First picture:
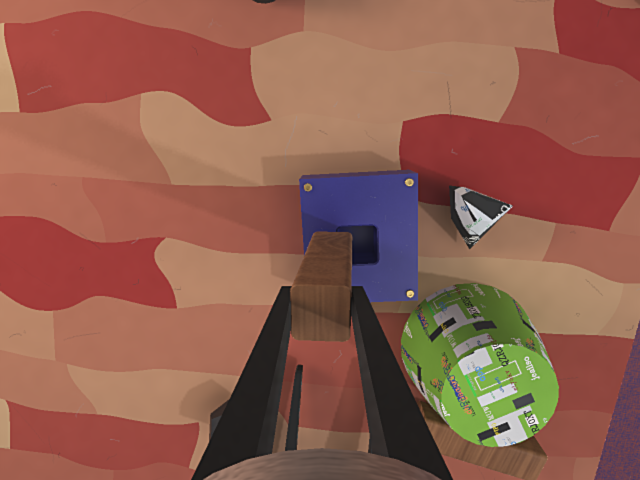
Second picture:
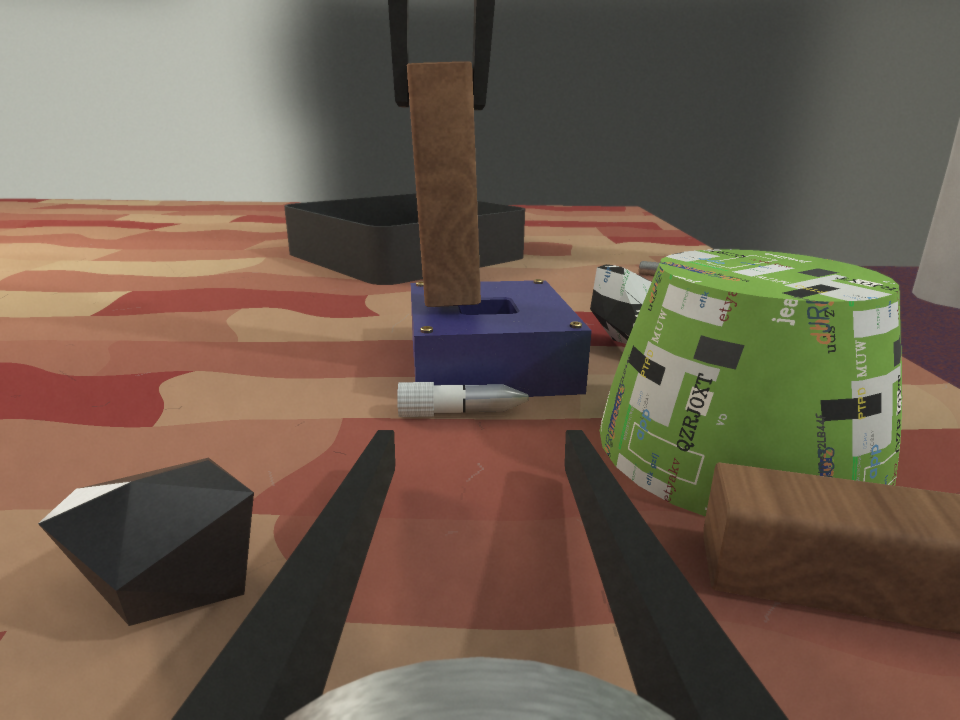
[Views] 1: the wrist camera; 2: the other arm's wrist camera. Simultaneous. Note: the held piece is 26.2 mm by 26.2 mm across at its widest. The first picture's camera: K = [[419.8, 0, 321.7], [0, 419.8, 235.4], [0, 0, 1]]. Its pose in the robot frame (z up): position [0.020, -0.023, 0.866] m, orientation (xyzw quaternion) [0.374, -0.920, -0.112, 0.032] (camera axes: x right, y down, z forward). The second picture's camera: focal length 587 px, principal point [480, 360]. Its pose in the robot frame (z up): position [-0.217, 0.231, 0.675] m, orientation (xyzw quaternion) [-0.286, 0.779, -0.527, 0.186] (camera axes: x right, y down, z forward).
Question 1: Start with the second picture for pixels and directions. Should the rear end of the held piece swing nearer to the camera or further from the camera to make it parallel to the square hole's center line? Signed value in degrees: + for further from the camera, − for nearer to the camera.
1
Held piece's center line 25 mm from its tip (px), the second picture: [449, 246]
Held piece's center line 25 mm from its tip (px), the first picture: [330, 261]
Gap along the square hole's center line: 0.46 cm
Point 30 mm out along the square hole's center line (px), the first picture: [360, 258]
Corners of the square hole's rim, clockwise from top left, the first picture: [337, 227], [377, 225], [378, 263], [338, 265]
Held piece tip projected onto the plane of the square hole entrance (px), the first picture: [332, 249]
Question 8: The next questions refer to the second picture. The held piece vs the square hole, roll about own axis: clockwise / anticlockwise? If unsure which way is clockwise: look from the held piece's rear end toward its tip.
Clockwise
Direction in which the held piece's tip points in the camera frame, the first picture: [0.07, -0.24, 0.97]
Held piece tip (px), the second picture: [452, 298]
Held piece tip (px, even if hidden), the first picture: [332, 250]
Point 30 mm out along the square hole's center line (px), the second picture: [488, 244]
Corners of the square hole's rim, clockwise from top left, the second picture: [457, 298], [509, 297], [518, 312], [462, 314]
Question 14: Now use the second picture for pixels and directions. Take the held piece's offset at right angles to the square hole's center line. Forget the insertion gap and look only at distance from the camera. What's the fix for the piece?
Move it away from the camera.
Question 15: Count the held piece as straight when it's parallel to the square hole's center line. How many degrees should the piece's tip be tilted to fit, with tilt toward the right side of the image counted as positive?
-3°
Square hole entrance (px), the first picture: [357, 245]
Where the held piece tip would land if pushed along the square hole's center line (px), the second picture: [452, 307]
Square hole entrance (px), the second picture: [487, 305]
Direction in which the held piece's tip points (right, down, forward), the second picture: [0.04, 0.92, 0.39]
